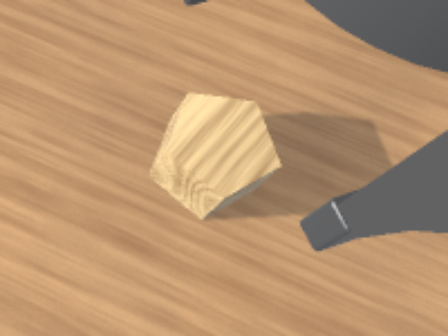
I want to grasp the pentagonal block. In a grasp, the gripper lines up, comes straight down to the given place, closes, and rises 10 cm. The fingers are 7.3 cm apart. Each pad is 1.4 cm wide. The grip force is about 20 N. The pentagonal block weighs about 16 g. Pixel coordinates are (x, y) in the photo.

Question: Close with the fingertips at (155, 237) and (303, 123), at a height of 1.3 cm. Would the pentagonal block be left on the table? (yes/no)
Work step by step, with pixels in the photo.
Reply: Way in: clear.
The fingers overlap it by 1.5 cm from their tips.
Width at the pads: 3.2 cm
Once gripped, the pads press on it about 20° from head-on.
Weight: about 16 g
Center of mass: (211, 154), 1.2 cm horizontally from the middle of where it's gripped
The pads can hold that.
Answer: no
